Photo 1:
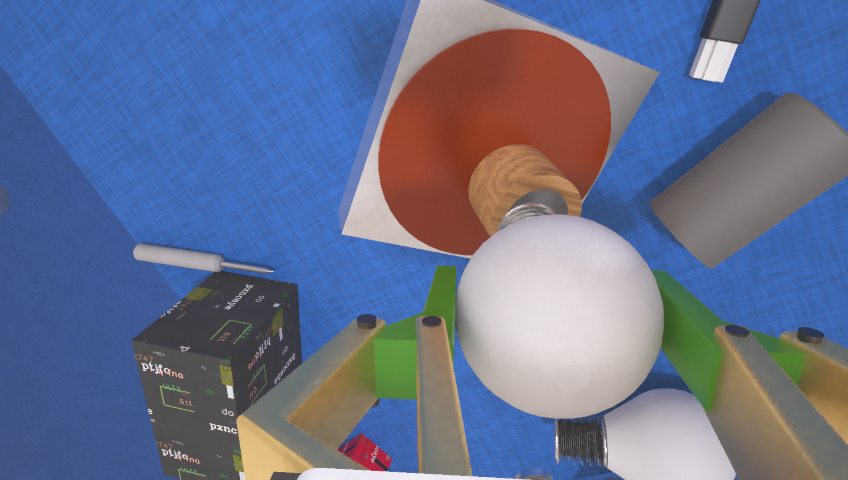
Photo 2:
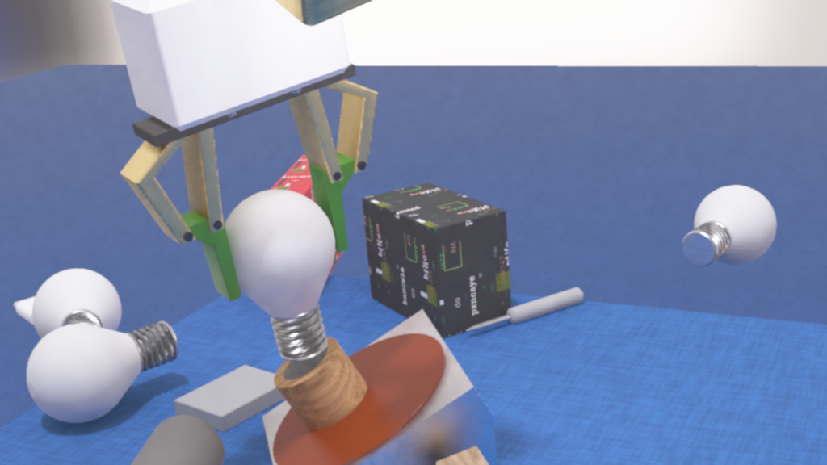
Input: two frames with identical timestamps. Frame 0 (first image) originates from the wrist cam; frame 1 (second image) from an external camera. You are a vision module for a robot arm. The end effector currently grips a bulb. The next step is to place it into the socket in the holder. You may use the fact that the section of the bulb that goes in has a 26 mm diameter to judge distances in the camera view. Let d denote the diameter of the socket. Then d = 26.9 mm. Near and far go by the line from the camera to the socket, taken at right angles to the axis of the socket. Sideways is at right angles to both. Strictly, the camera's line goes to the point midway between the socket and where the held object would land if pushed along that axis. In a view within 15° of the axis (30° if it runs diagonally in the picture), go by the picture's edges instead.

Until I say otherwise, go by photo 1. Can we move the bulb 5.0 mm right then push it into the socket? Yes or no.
No. Swing the bulb's back end 7° right and 19° away from the camera, pivoting on its leading end. Then make that move, and slide it straight in.
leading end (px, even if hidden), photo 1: (529, 232)
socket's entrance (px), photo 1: (536, 218)
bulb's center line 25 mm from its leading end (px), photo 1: (538, 260)
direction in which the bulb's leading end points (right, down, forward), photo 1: [0.08, -0.40, 0.91]
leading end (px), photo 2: (304, 349)
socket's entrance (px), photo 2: (305, 362)
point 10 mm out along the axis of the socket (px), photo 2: (294, 347)
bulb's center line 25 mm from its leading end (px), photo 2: (293, 307)
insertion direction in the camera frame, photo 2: [0.51, 0.78, 0.35]
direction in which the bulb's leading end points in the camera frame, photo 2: [0.18, 0.90, 0.39]
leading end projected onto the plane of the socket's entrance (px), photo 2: (308, 356)
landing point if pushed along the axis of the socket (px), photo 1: (525, 226)
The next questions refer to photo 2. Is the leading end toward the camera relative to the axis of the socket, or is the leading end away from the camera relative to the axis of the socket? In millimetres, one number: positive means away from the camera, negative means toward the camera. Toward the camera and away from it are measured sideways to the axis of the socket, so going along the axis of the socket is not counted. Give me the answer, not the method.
3.9
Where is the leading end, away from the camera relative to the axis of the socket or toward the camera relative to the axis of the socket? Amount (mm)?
3.9 mm away
